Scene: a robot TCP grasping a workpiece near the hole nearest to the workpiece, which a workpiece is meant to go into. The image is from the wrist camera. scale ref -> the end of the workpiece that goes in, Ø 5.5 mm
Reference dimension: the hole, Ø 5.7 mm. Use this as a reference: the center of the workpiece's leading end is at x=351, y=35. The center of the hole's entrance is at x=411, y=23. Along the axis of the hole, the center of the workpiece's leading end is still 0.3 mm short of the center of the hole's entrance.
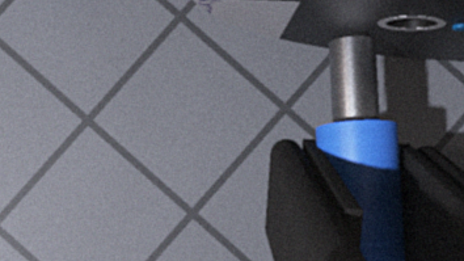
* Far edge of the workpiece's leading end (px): x=352, y=38
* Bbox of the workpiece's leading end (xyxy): [335, 31, 368, 38]
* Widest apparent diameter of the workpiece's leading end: 33 px
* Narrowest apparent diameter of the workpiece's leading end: 7 px
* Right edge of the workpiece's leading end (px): x=368, y=33
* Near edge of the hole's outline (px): x=412, y=17
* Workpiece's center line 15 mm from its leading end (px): x=358, y=160
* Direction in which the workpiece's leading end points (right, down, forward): [-0.03, -0.99, 0.10]
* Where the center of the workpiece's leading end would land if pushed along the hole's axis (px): x=351, y=32
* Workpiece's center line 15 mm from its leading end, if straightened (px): x=346, y=160

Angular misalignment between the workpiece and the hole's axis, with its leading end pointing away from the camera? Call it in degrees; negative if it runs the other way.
1.6

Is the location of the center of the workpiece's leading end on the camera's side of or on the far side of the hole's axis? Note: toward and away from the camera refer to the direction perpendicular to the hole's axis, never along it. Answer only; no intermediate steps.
Far side

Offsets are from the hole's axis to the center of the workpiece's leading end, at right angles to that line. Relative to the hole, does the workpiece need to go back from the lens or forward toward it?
Forward toward the lens, 5.1 mm.

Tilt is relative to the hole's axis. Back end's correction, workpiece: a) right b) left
b

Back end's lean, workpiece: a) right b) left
a
